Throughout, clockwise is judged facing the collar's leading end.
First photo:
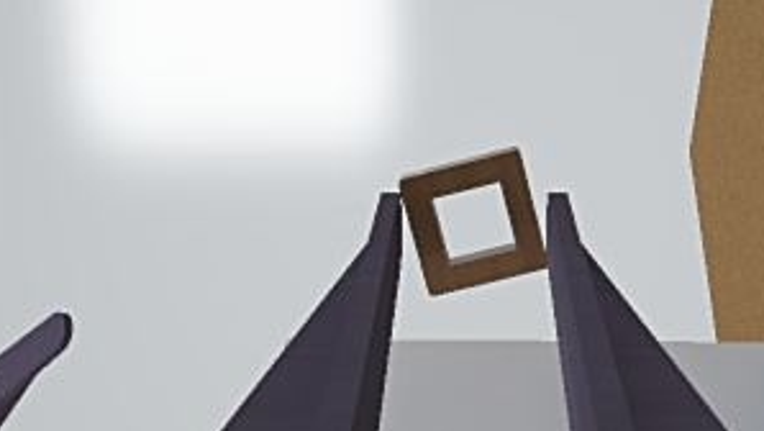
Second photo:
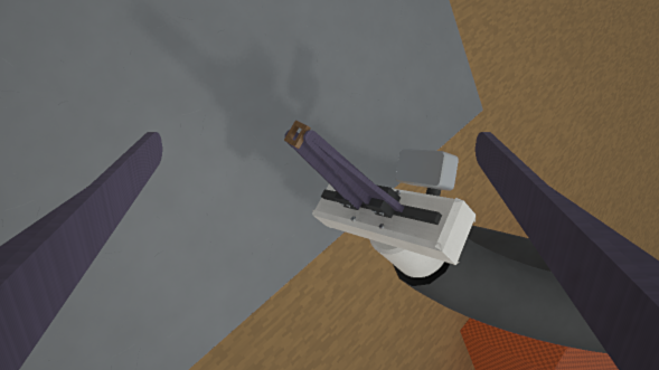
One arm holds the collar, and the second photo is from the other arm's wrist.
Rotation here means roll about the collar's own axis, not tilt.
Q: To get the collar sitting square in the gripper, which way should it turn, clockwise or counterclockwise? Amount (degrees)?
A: Counterclockwise, 14.5°
